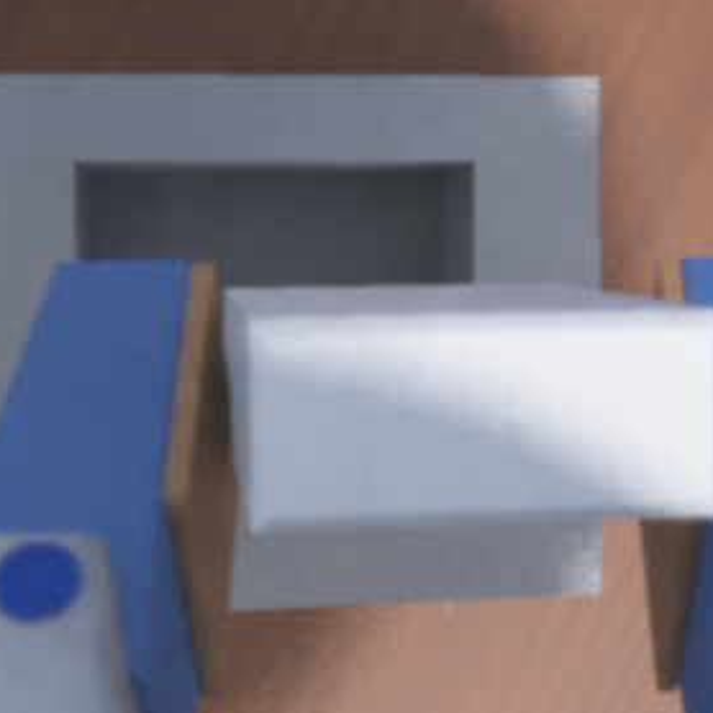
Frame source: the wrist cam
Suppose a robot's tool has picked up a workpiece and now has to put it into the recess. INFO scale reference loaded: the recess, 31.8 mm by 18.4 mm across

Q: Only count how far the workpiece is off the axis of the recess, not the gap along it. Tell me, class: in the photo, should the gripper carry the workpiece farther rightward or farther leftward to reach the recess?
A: It should carry it farther leftward.

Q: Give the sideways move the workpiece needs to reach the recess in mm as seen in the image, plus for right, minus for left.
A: -7.2 mm

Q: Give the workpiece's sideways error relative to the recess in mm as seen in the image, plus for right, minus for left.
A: +7.2 mm

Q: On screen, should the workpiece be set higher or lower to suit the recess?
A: higher
